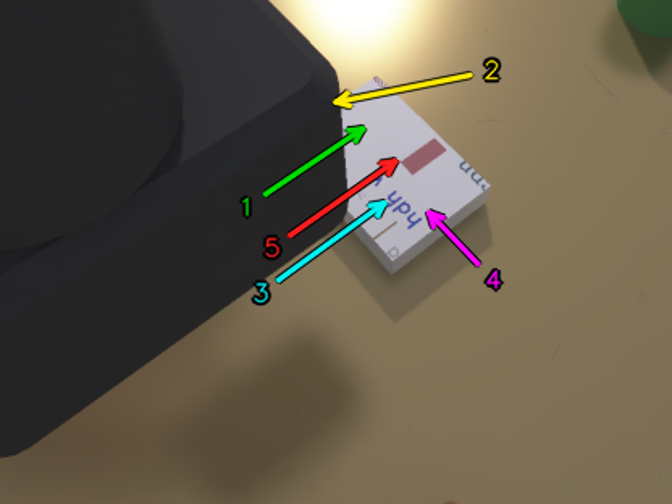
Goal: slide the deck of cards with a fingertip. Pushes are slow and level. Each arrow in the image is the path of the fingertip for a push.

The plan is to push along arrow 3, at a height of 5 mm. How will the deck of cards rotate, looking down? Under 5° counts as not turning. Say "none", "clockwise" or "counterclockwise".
counterclockwise
